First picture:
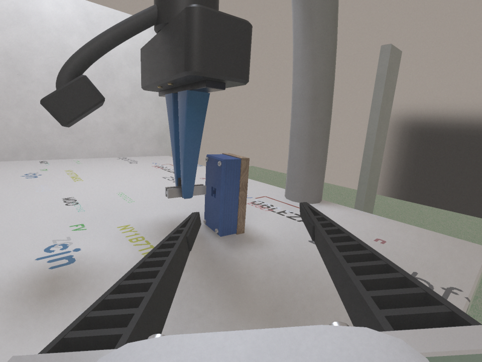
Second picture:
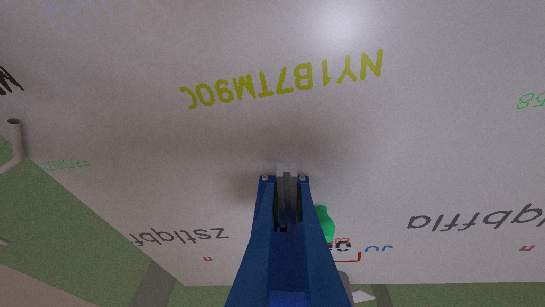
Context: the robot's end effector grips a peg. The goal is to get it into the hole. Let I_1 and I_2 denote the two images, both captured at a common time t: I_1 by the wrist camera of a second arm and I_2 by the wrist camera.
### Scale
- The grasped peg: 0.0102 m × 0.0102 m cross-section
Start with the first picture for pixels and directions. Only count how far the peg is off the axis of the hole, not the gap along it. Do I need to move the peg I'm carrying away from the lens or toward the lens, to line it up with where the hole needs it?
I need to move it toward the lens.
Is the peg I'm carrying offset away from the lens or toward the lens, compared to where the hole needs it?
It's offset away from the lens.
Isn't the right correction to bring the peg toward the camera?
Yes
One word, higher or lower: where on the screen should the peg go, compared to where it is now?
lower
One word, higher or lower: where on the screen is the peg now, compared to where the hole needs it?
higher
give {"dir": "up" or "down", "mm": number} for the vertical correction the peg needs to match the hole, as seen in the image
{"dir": "down", "mm": 4.6}
